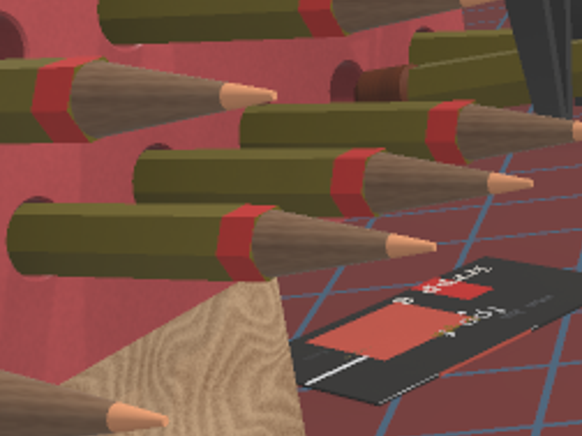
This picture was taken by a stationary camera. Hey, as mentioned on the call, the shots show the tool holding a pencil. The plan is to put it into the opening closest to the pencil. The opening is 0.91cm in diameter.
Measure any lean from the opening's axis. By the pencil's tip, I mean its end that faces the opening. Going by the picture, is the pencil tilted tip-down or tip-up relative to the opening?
tip-down

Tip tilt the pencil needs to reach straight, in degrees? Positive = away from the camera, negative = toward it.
+2°

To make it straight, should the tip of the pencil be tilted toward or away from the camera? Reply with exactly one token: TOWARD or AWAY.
AWAY

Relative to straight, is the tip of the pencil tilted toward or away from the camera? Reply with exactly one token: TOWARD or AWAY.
TOWARD

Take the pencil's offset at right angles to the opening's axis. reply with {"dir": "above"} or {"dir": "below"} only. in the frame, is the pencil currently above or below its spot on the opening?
{"dir": "below"}
